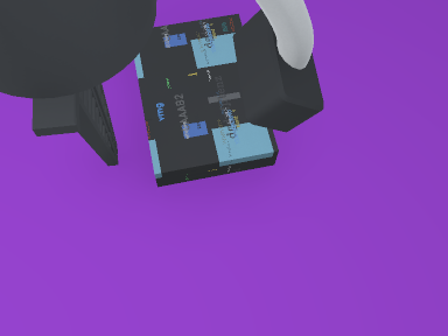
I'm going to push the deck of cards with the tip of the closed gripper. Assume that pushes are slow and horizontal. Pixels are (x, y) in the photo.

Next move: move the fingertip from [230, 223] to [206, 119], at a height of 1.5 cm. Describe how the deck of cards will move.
It slides along with almost no turn.
